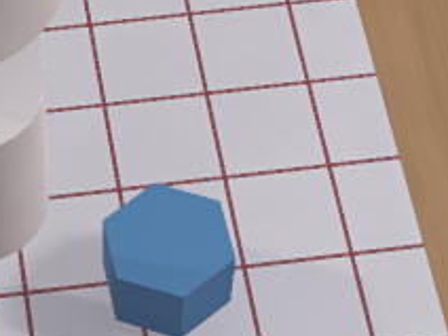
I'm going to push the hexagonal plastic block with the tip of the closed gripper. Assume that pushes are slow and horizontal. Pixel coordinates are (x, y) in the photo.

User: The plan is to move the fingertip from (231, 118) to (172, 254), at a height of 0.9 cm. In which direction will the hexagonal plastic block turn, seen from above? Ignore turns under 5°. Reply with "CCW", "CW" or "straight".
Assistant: straight
